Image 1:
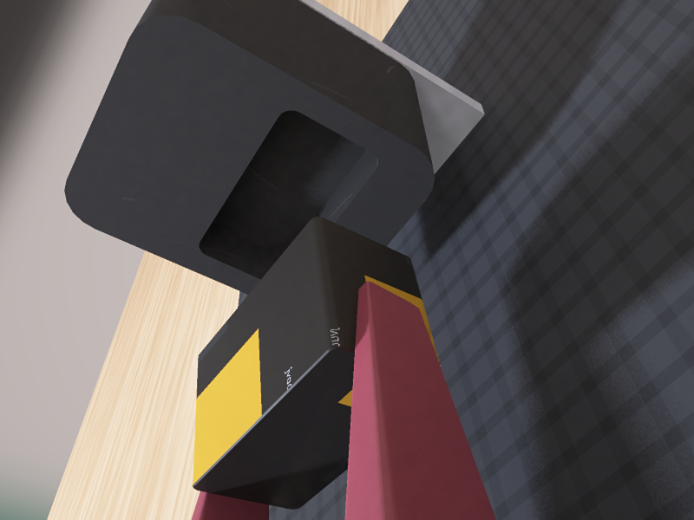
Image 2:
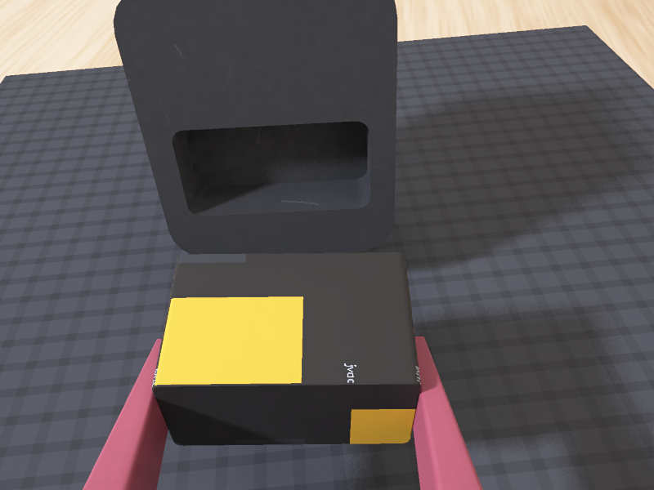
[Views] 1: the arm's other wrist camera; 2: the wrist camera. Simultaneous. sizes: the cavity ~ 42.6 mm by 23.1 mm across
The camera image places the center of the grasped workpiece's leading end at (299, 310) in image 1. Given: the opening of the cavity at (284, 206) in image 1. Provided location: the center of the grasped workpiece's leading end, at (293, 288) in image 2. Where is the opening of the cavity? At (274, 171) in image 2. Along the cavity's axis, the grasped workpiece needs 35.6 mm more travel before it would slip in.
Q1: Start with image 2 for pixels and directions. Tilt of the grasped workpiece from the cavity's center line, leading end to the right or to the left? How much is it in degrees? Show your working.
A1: Leading end at (293, 288)
20 mm back along its center line: (290, 385)
If it were straight, that would be at (289, 375)
The difference has a component of 1.5 px to the right
At about 6.24 px/mm, that's 1.5 / 6.24 = 0.2 mm
Its tail end leans asin(0.2 / 20) = 1° that way, so its leading end points to the left
Answer: left, 1°

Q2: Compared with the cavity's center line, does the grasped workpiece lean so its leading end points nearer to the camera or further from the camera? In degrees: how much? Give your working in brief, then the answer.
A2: If it were straight, the grasped workpiece would be seen about 44° from end-on
It's seen about 52° from end-on
Its tail end leans 52 - 44 = 8° further from the camera, so its leading end points nearer to the camera
Answer: nearer, 8°

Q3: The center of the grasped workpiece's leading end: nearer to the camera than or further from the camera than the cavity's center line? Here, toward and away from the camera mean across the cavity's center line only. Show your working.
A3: Image 2: leading end at (293, 288), cavity at (274, 171)
Image 1: leading end at (299, 310), cavity at (284, 206)
Let g be the gap along the axis, d the offset away from image 2's camera, and s the offset to the right in image 2
s ≈ 5.4 mm
In image 2 it looks 20.8 mm out along the axis: 0.55 g + 0.83 d - 0.03 s = 20.8
In image 1 it looks 4.2 mm across the axis (right is positive): 0.83 d + 0.55 s = 4.2
Solving: g = 35.9 mm, d = 1.5 mm
Answer: further

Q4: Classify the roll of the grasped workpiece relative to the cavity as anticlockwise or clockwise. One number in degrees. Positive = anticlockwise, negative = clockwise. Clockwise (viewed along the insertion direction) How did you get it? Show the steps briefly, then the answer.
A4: Across its leading end, its midline runs from (186, 289) to (401, 287)
Matched to the cavity, that would run from (187, 292) to (401, 283)
So it's rolled about 3° clockwise
Answer: -3

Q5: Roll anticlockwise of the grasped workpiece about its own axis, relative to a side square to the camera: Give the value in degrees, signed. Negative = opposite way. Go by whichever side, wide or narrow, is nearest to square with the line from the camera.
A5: 4

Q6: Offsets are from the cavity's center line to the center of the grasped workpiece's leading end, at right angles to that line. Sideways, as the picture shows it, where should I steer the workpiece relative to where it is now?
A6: Further left

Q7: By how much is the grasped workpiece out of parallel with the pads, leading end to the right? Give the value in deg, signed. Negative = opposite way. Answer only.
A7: 0
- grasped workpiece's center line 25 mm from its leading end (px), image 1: (312, 437)
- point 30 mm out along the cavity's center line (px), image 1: (275, 301)
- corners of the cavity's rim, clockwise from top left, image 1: (286, 104), (384, 159), (283, 289), (194, 250)
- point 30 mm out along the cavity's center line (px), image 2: (266, 260)
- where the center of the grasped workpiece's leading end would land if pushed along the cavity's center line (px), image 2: (298, 178)
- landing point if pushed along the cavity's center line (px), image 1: (305, 194)

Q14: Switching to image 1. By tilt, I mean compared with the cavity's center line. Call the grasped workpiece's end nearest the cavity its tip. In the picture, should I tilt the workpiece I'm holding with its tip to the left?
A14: No

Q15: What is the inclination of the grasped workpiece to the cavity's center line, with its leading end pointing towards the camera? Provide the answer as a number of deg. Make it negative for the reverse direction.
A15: 4

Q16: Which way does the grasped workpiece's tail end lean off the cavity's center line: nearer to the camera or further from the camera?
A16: further
